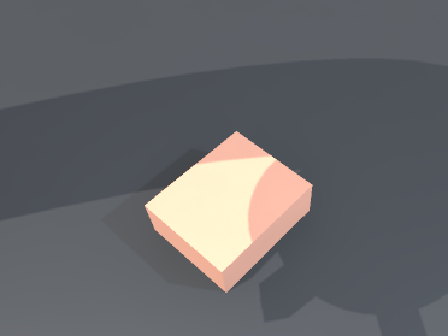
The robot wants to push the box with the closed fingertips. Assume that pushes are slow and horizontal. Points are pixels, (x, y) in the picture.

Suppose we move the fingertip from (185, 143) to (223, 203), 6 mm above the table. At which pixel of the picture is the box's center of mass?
(231, 208)

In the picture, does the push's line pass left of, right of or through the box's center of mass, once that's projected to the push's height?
Through it

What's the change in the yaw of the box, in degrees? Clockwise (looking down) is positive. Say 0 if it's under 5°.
0
